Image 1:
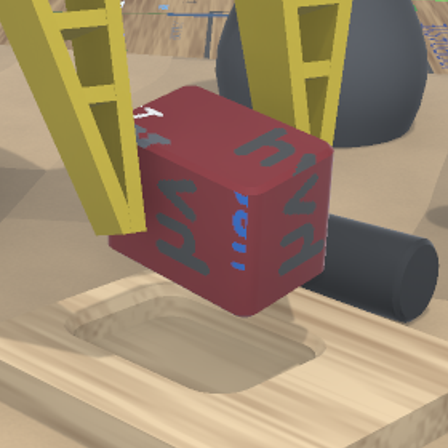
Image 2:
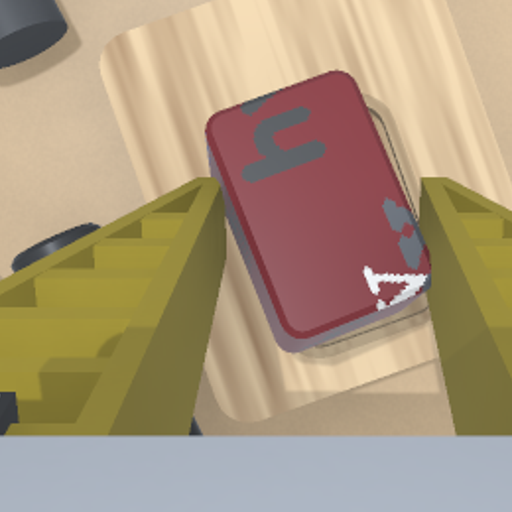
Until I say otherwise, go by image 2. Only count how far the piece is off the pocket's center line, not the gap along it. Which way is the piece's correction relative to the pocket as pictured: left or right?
Right
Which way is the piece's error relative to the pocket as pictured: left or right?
Left
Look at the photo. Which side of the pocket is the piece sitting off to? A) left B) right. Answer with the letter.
A
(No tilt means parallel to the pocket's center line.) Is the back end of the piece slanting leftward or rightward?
It slants rightward.
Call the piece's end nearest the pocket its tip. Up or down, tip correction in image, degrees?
Up 11°
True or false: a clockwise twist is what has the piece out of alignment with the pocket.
False
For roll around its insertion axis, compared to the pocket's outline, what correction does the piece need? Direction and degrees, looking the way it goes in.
Clockwise 2°
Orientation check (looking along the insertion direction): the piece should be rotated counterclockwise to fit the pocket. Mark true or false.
False
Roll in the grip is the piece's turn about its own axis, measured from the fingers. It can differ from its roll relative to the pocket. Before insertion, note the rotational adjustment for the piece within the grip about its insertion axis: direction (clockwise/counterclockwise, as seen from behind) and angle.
Clockwise, 22°
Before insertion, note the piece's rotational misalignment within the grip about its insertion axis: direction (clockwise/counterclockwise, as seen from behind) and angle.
Counterclockwise, 22°
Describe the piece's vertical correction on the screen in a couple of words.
Move it up
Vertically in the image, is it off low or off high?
Low
